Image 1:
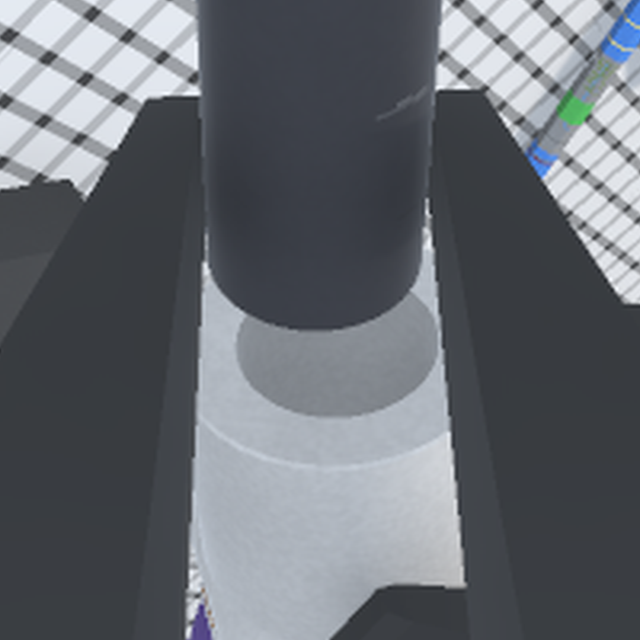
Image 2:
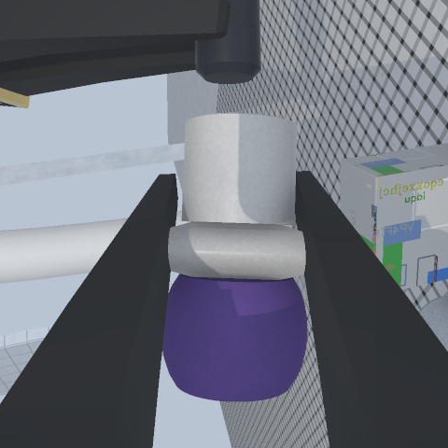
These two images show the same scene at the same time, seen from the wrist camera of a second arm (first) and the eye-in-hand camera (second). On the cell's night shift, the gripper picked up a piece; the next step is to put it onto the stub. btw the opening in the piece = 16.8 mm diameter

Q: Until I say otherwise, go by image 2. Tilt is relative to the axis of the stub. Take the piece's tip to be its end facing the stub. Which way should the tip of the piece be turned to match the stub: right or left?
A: Left
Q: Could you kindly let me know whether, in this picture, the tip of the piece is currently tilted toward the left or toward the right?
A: The tip is tilted toward the right.
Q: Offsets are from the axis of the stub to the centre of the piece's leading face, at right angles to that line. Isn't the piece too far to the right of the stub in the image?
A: Yes
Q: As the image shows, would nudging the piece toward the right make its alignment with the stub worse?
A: Yes
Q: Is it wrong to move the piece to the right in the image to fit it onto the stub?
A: Yes
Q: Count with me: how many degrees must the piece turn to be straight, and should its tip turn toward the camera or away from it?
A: 3 degrees, toward the camera.
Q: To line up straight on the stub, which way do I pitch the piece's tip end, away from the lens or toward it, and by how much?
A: Toward the lens, 3°
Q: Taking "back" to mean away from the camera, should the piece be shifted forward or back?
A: back
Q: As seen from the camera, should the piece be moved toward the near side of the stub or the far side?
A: far
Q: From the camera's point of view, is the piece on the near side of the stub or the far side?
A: The near side.
